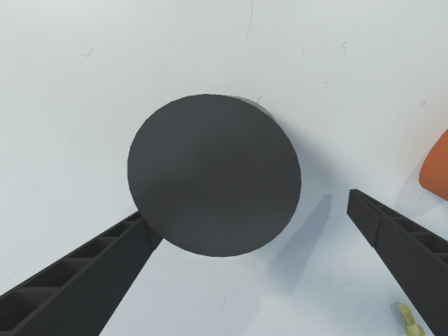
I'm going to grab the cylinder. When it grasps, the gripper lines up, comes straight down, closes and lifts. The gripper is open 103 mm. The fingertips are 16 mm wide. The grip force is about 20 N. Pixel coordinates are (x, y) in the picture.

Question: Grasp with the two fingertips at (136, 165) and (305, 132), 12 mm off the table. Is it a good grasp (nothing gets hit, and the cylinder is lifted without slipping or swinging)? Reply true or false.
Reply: true
